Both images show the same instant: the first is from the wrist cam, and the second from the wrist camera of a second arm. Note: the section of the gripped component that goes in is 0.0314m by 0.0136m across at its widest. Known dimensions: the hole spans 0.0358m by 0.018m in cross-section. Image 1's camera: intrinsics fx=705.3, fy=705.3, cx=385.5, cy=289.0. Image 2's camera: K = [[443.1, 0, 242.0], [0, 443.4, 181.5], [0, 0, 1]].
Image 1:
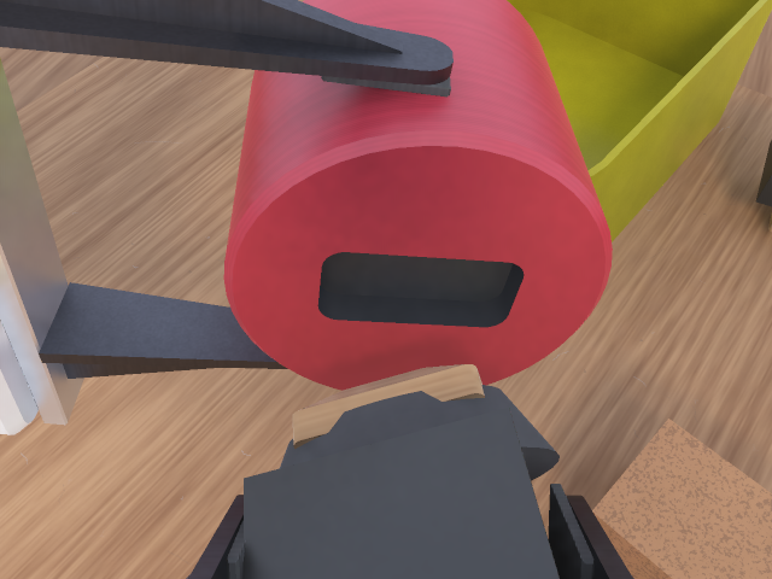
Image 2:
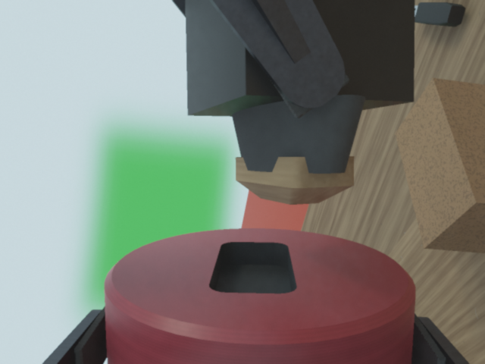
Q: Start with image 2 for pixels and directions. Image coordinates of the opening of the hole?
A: (253, 263)
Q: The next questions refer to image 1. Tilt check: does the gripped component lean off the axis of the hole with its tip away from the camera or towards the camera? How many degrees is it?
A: 0°
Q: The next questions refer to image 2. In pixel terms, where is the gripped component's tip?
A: (288, 200)
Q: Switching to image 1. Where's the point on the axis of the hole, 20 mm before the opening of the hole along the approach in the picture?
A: (428, 384)
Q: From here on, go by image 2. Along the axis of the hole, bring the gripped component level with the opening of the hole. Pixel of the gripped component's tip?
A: (286, 271)
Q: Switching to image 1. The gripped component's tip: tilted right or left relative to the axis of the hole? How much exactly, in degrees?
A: Left, 5°
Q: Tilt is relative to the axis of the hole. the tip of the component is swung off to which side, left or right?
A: left
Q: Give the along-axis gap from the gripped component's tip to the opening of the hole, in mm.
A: 16.2 mm
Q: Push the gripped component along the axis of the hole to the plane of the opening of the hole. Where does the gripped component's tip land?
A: (384, 316)
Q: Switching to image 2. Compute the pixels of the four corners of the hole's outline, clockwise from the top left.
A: (222, 241), (287, 242), (298, 294), (206, 292)
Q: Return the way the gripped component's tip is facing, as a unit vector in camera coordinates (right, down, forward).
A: [0.01, 1.00, 0.06]
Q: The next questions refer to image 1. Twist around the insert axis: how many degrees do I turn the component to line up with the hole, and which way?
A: 24°, clockwise
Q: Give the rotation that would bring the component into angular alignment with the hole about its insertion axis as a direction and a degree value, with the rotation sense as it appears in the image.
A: clockwise 24 deg
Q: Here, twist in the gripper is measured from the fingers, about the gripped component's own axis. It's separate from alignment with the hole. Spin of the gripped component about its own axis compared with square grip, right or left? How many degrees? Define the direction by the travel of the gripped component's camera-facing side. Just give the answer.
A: Left, 15°
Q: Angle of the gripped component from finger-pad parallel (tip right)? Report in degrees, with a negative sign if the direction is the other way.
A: -8
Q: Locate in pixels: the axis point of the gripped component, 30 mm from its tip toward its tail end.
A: (416, 562)
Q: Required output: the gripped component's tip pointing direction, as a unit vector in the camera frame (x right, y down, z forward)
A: [-0.13, -0.73, 0.67]
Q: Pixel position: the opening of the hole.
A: (419, 292)
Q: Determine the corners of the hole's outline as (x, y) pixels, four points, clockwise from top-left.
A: (323, 250), (529, 263), (503, 328), (316, 318)
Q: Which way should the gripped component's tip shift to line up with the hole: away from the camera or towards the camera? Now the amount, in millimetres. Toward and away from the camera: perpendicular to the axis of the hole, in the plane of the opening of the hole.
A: Towards, 6.2 mm
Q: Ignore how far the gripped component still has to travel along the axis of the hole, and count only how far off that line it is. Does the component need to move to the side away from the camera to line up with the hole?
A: No
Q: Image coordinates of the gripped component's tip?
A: (388, 389)
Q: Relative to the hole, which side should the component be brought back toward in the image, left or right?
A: Right
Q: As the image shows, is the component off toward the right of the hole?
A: No
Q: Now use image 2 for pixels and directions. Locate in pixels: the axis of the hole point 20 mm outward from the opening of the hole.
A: (254, 179)
